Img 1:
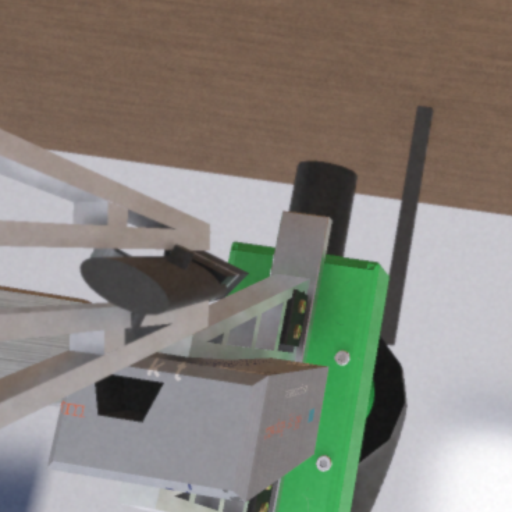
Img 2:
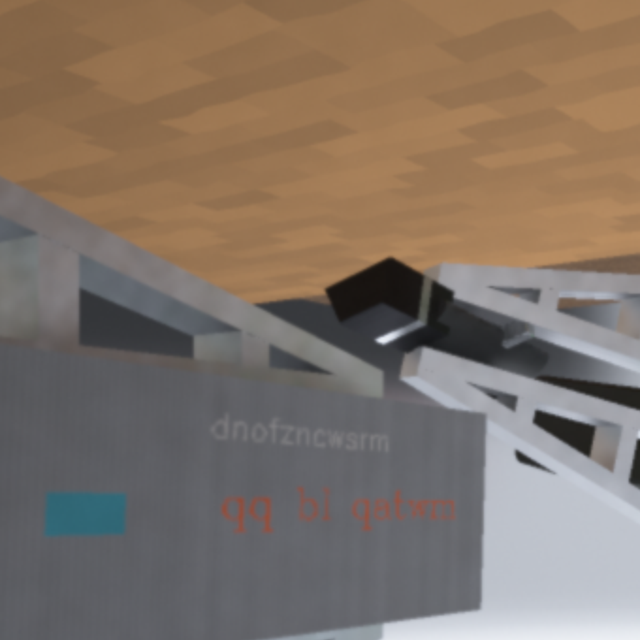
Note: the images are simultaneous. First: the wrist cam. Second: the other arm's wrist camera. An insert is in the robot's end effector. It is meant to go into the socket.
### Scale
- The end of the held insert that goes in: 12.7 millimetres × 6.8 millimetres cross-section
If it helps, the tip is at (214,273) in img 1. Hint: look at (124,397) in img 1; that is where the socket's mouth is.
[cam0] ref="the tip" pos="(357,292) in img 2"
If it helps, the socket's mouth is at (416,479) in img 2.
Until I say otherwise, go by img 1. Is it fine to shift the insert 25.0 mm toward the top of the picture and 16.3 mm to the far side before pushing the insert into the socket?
Not yet. That move goes the wrong way. Tilt the insert's rear end 9° toward the top of the picture and 3° to the far side, pivoting on its tip. Roll it 19° counterclockwise, as seen from its rear end. Move the insert 25.0 mm toward the bottom of the picture and 16.3 mm to the far side. Then guide it straight in.
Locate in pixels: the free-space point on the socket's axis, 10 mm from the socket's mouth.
(96,402)
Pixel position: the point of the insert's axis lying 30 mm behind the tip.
(149,282)
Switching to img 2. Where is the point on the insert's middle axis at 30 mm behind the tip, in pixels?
(487,355)
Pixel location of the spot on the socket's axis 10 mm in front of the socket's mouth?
(468,481)
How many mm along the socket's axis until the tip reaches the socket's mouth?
0.9 mm
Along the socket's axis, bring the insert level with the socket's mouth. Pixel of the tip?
(352,291)
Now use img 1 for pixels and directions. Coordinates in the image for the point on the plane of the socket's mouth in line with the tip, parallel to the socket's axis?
(216,274)
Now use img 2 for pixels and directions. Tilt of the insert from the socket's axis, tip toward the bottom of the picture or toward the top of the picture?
up
